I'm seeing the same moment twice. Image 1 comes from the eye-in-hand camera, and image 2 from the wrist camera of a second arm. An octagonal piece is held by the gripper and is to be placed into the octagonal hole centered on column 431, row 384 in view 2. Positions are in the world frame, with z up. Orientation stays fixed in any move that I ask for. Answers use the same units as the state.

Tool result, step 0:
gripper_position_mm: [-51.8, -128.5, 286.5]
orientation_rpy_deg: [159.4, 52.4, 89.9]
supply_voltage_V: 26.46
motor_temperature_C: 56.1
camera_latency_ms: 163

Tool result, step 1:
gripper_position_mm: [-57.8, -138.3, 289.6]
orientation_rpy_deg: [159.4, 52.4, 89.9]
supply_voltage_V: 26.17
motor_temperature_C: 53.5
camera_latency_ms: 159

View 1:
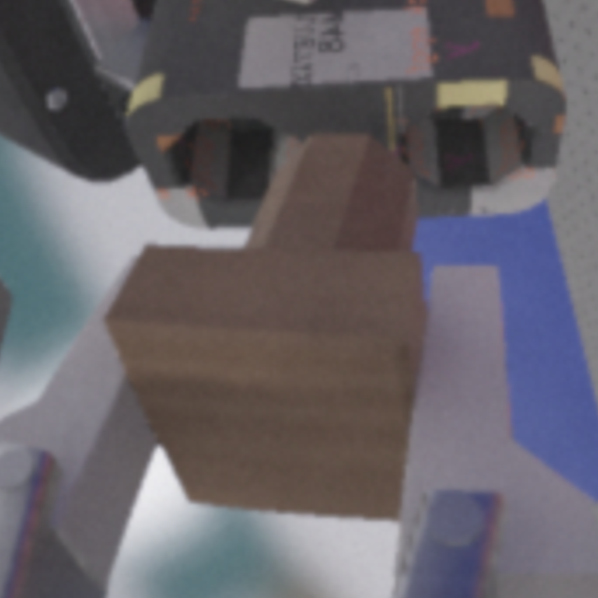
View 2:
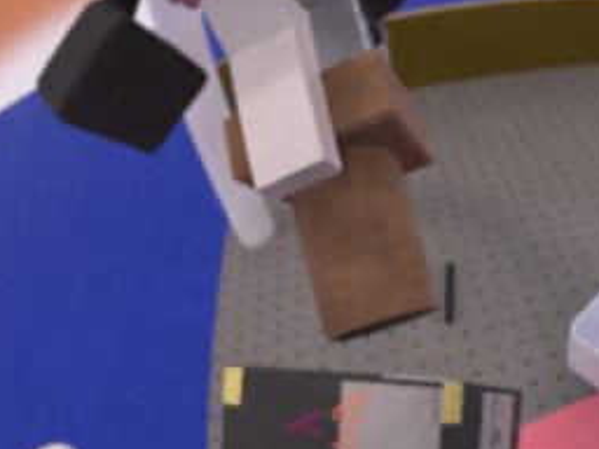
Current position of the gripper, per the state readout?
[-57.8, -138.3, 289.6]
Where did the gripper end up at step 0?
[-51.8, -128.5, 286.5]
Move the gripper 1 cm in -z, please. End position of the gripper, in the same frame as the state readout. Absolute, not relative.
[-57.8, -138.3, 279.6]
